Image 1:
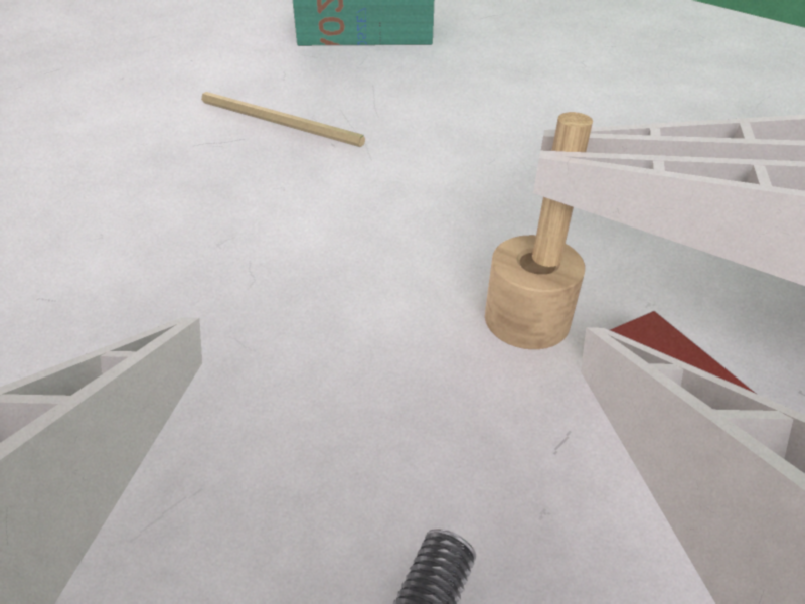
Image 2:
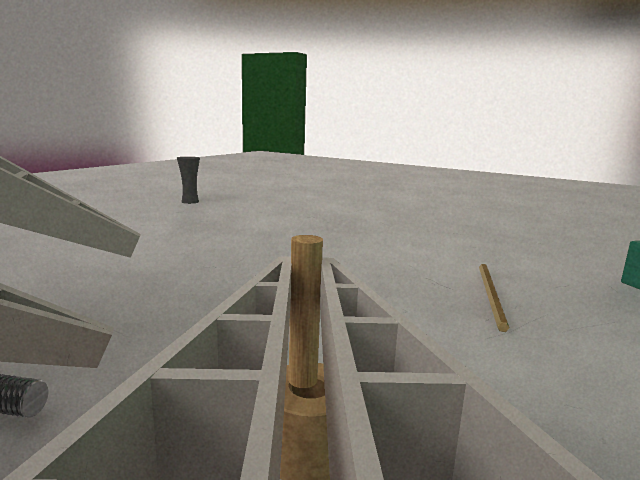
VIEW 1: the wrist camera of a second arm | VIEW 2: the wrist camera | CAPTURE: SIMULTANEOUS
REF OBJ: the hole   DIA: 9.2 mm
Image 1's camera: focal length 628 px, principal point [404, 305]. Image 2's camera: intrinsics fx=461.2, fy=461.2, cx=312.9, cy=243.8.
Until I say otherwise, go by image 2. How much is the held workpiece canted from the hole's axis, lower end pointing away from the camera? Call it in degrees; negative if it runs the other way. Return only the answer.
0.0
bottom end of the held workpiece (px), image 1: [547, 257]
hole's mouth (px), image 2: [310, 385]
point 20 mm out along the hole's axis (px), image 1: [552, 191]
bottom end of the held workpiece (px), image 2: [303, 379]
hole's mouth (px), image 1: [538, 260]
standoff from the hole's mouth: 2.8 mm
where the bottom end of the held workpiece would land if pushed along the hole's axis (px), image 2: [302, 389]
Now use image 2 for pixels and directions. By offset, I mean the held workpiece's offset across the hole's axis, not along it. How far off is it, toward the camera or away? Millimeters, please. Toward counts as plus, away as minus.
+1.8 mm
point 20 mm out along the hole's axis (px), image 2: [312, 311]
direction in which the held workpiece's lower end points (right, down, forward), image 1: [-0.01, 0.74, 0.67]
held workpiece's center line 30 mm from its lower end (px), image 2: [306, 263]
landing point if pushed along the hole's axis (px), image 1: [545, 266]
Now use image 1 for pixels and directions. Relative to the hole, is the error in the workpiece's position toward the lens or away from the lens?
Toward the lens
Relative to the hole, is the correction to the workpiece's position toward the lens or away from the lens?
Away from the lens
